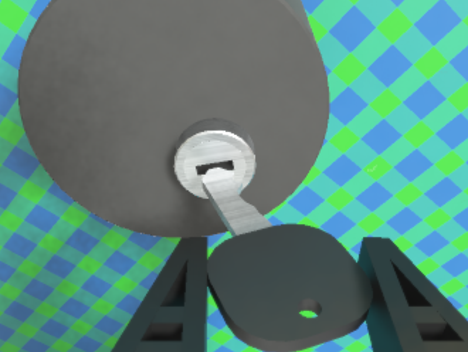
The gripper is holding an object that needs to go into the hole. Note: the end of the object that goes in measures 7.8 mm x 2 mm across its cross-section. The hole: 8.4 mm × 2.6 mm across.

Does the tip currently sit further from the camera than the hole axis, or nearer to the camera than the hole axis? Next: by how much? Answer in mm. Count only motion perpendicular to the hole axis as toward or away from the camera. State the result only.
0.0 mm
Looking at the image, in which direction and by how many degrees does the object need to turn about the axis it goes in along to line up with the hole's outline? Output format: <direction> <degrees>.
counterclockwise 10.6
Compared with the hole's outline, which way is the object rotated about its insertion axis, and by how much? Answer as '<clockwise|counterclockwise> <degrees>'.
clockwise 10.6
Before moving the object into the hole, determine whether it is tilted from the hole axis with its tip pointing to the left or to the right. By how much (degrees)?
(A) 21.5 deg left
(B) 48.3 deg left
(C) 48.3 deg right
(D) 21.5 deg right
A
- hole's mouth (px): x=214, y=167
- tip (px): x=213, y=172
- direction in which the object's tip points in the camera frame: [-0.37, -0.62, 0.69]
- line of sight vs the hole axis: 32.9 deg
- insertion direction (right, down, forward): [0.00, -0.64, 0.77]
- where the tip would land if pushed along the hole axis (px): x=213, y=167
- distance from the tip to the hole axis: 0.2 mm
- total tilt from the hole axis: 21.5 deg
